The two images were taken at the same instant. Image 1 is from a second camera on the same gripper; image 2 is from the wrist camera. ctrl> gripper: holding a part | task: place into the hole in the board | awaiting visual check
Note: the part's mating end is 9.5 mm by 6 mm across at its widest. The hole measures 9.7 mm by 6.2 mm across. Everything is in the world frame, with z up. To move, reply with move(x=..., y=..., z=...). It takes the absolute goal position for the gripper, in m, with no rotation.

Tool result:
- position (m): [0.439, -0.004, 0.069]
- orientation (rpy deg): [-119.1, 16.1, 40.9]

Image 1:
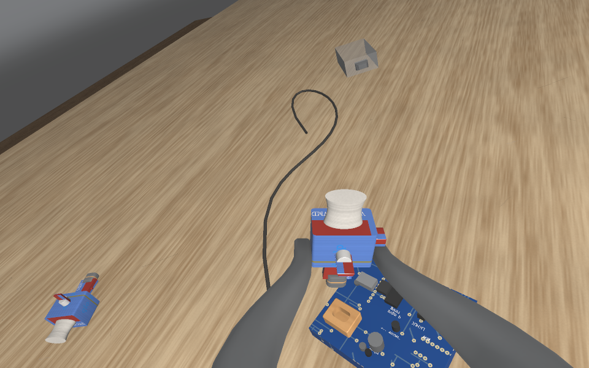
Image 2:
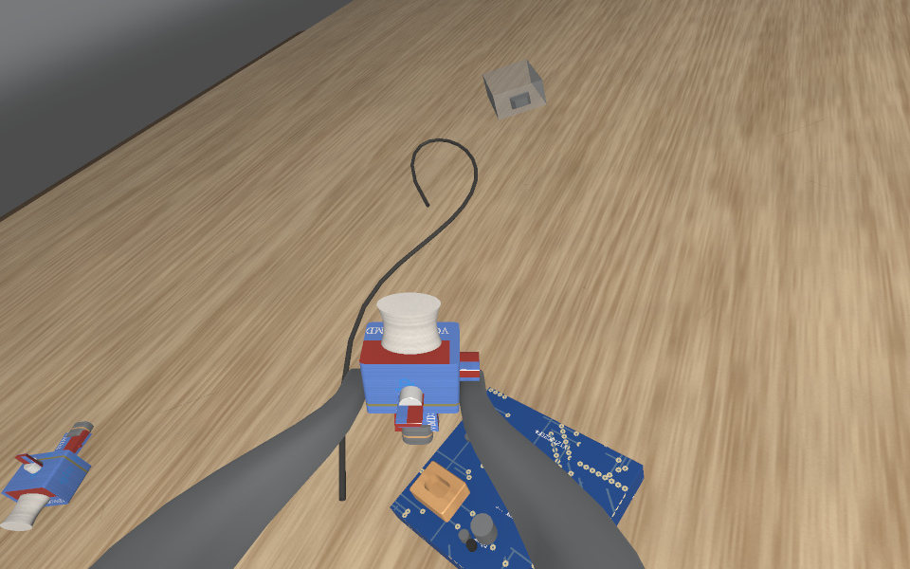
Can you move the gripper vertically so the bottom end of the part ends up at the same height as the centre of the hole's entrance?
move(x=0.439, y=-0.004, z=0.039)
